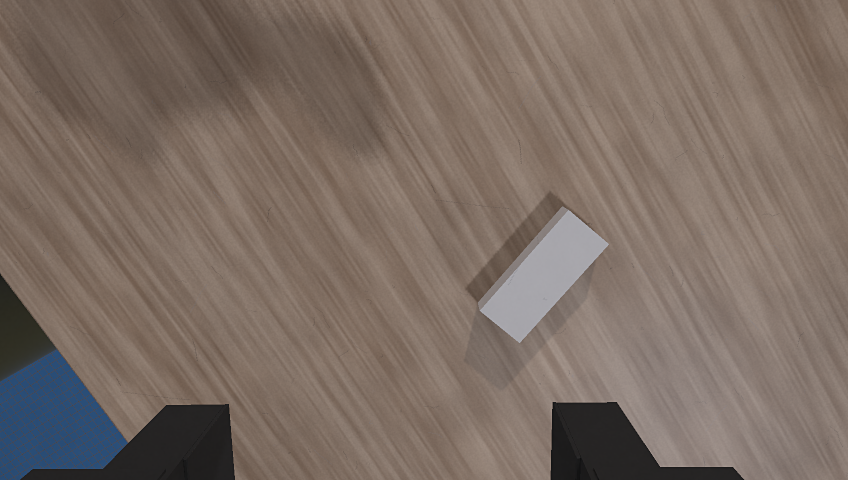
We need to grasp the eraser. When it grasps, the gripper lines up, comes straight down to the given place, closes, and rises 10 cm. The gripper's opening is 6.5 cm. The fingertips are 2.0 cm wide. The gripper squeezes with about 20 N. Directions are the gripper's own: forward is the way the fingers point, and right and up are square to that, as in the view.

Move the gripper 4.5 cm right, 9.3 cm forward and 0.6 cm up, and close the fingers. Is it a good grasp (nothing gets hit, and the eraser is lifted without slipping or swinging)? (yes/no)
no

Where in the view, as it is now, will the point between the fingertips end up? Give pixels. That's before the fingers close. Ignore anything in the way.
(537, 292)

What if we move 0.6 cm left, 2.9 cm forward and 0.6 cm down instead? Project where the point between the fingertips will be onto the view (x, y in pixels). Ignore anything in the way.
(375, 409)

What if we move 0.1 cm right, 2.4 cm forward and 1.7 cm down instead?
(404, 460)
